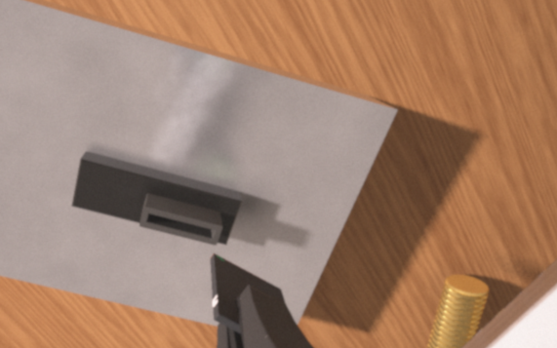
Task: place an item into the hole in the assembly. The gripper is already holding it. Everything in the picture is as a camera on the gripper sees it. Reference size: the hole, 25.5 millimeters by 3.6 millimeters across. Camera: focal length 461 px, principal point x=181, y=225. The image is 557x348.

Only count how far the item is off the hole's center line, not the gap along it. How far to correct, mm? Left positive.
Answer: 20.2 mm
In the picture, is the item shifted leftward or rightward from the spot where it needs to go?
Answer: It's shifted rightward.
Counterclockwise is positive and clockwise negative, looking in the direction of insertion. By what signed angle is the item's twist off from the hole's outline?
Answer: -15°
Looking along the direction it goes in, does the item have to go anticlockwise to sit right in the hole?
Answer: Yes
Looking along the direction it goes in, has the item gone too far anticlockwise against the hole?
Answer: No
